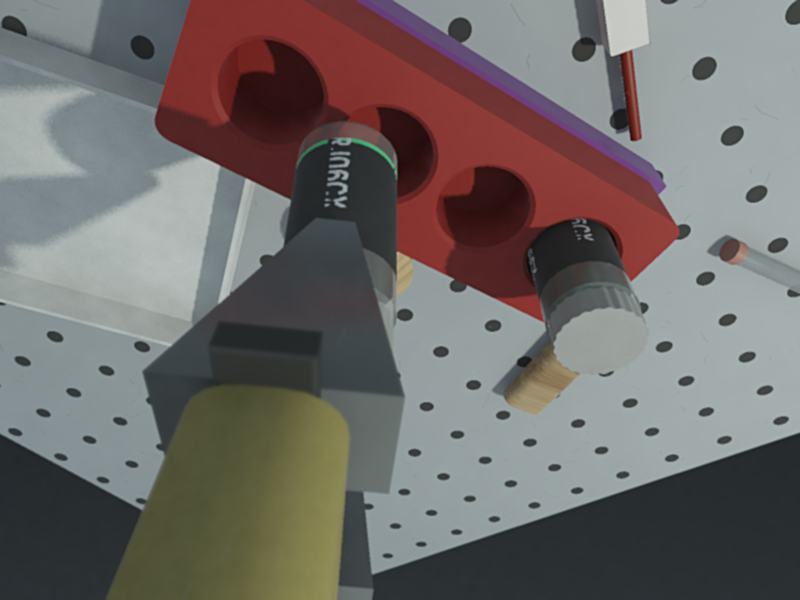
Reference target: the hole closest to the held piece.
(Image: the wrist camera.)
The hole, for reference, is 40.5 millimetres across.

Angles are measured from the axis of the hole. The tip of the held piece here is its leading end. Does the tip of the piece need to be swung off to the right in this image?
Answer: Yes.
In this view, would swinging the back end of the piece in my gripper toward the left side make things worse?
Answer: No
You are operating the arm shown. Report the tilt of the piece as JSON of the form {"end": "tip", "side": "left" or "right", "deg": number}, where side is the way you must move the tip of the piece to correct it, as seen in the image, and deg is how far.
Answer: {"end": "tip", "side": "right", "deg": 4}
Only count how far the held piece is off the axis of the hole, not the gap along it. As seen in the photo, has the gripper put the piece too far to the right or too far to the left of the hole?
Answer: It has put it too far to the left.
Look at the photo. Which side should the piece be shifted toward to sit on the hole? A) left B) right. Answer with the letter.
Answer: B
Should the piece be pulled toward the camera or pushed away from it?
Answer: pushed
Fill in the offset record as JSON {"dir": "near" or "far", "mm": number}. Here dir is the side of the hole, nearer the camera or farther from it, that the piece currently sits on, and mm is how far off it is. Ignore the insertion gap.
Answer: {"dir": "near", "mm": 2.8}
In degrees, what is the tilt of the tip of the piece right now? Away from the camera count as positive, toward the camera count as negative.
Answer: -12°
